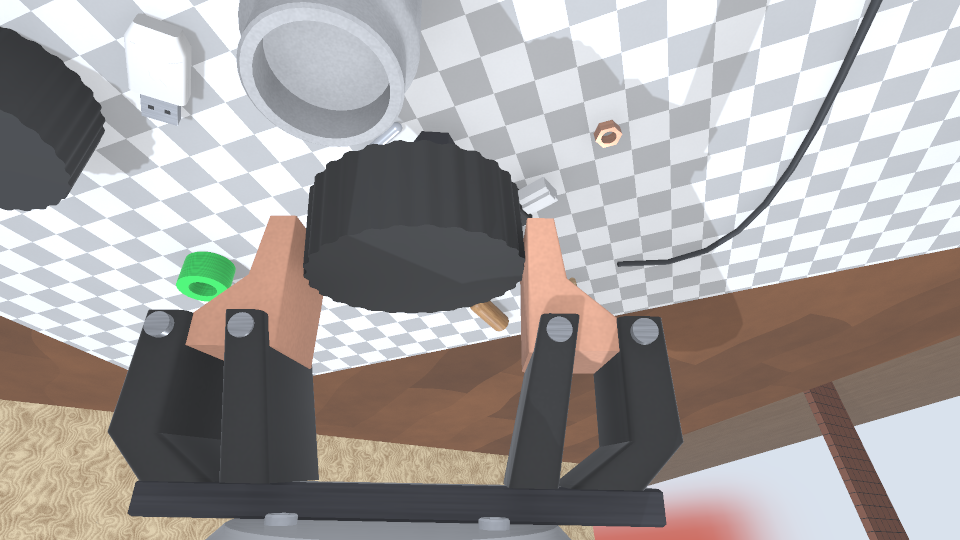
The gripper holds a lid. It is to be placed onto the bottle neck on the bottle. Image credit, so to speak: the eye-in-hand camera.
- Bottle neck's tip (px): [323, 85]
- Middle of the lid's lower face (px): [416, 205]
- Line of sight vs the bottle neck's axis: 36°
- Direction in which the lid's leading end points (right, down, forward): [-0.07, -0.91, 0.40]
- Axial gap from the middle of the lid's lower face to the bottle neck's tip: 30.0 mm
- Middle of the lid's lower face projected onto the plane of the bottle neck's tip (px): [419, 122]

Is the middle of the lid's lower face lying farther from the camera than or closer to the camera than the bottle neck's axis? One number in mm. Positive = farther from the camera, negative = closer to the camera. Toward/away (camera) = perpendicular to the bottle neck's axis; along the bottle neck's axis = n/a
+5.2

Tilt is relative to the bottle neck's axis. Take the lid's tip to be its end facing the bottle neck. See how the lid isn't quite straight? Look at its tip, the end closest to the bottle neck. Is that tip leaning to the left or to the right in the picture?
Left

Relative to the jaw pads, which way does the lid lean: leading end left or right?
Left

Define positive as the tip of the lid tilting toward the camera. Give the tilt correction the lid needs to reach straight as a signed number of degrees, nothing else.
-11
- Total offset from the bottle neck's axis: 25.2 mm
